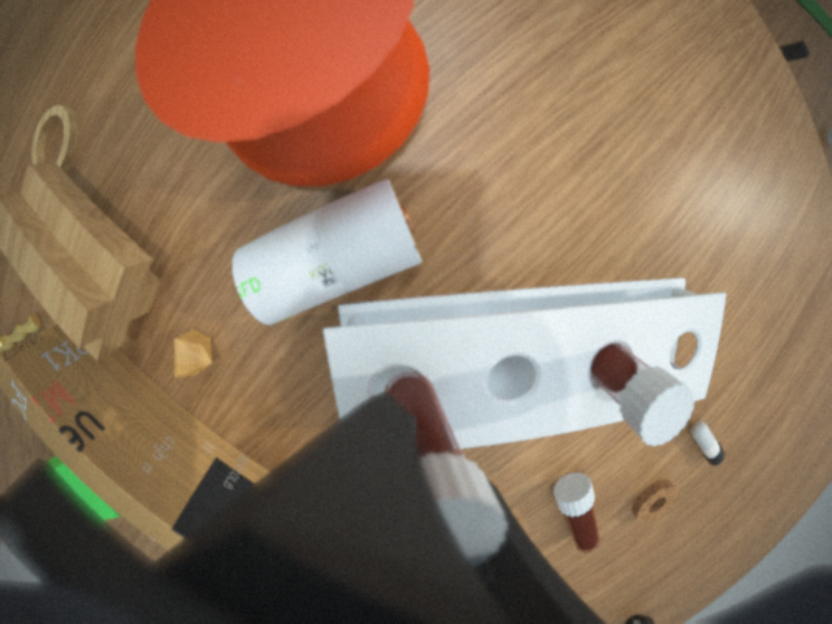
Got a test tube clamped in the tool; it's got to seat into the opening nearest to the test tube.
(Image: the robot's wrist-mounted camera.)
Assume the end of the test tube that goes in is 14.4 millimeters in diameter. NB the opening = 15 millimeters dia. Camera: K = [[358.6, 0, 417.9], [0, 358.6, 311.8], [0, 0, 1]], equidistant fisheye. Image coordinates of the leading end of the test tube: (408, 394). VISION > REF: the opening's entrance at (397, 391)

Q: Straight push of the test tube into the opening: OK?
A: No. Tilt the test tube's back end 5 degrees left and 6 degrees away from the camera, pivoting on its tip. Shift the test tube 3 mm left. Then push it straight in.
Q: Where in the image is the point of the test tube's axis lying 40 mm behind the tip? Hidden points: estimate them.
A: (431, 480)
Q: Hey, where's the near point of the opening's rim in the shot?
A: (397, 368)
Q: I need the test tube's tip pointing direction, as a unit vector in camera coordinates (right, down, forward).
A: [-0.13, -0.19, 0.97]
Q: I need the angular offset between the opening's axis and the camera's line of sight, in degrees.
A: 29 degrees
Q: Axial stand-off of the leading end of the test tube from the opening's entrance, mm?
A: 1 mm
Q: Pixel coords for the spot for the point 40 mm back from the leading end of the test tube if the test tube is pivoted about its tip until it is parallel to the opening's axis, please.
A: (412, 497)
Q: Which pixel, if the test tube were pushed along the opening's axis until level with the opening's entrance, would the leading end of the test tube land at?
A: (408, 392)
